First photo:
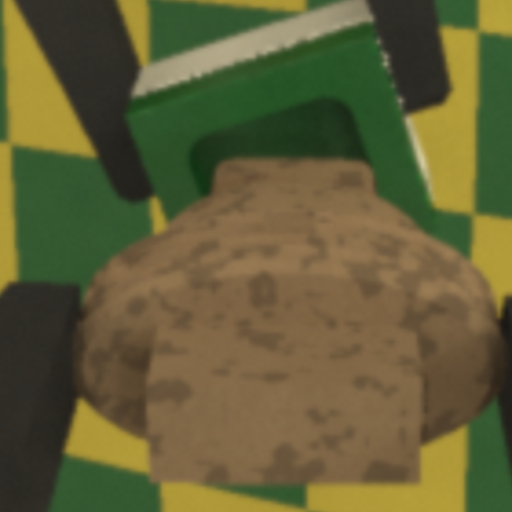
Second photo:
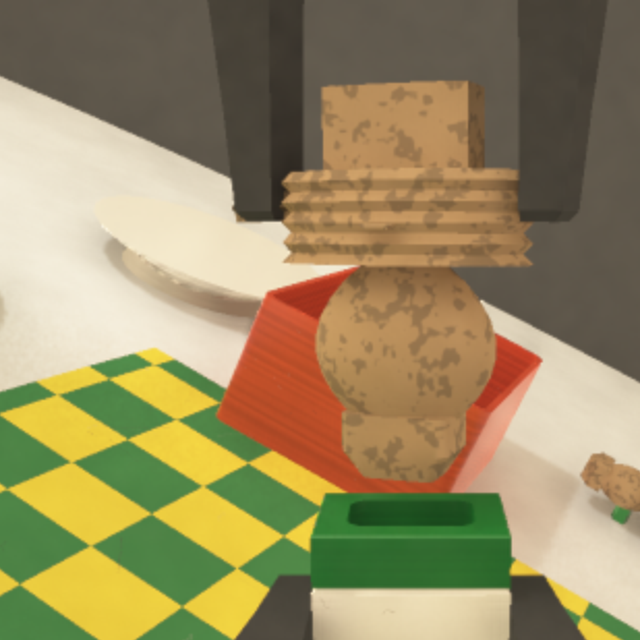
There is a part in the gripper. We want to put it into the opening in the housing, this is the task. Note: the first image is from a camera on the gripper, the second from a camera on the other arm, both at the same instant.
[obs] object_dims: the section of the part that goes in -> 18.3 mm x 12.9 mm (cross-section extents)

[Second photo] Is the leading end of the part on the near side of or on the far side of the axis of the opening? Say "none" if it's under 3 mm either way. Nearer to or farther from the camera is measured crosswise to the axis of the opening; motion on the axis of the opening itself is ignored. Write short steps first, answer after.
The second photo: tip at (404, 473), opening at (411, 512)
The first photo: tip at (295, 200), opening at (282, 174)
Let g be the gap along the axis, d the offset away from the second photo's camera, and s the offset to the right in the second photo
s ≈ -1.1 mm
In the second photo it looks 6.4 mm out along the axis: 0.96 g + 0.28 d = 6.4
In the first photo it looks 2.9 mm out along the axis: 0.31 g + 0.87 d + 0.38 s = 2.9
Solving: g = 6.2 mm, d = 1.6 mm
Answer: none

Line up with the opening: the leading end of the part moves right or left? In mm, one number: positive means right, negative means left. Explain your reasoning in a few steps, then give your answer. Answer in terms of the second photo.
Tip at (404, 473), opening at (411, 512)
Gap along the axis ≈ 6.2 mm
Pushed straight in, it lands at (404, 509)
Its miss has a component of 6.5 px left
Scale that way ≈ 6.02 px/mm
Offset = 6.5 / 6.02 = 1.1 mm
Answer: 1.1

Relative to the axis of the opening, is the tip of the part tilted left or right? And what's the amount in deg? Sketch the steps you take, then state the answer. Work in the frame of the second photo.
Tip at (404, 473)
50 mm back along its center line: (404, 167)
If it were straight, that would be at (404, 167)
The difference has a component of 0.0 px right
At about 6.34 px/mm, that's 0.0 / 6.34 = 0.0 mm
Its back end leans asin(0.0 / 50) = 0° that way
Answer: 0 degrees

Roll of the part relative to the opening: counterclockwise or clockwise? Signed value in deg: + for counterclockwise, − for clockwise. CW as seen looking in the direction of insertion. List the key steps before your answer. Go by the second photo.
Across its tip, its midline runs from (369, 470) to (440, 476)
Matched to the opening, that would run from (367, 473) to (442, 473)
So it's rolled about 19° clockwise
Answer: -19

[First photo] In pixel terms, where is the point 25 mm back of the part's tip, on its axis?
(291, 276)

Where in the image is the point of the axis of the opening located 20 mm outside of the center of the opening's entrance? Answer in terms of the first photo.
(279, 230)

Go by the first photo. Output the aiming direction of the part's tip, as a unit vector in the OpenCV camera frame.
[0.01, -0.33, 0.94]

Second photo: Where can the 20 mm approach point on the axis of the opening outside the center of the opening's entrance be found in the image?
(411, 393)

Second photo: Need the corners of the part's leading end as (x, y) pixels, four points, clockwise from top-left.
(360, 477), (379, 465), (448, 470), (432, 483)

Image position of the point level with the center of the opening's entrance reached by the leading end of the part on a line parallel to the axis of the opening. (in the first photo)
(295, 183)
